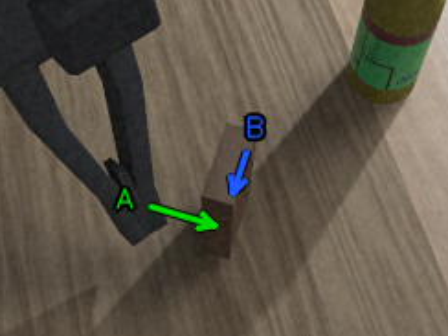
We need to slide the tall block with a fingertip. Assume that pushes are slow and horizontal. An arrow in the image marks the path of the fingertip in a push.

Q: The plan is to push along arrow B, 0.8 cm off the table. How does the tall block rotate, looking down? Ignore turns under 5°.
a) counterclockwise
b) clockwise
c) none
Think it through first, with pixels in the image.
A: The push goes from [246, 152] to [233, 192].
In the image, it goes mostly down.
The center of mass is at [227, 193]. Projected to the push's height, it's at [226, 214].
The push's line passes through the center of mass.
Pushing down, through the center of mass, slides it with almost no turn.
Answer: c
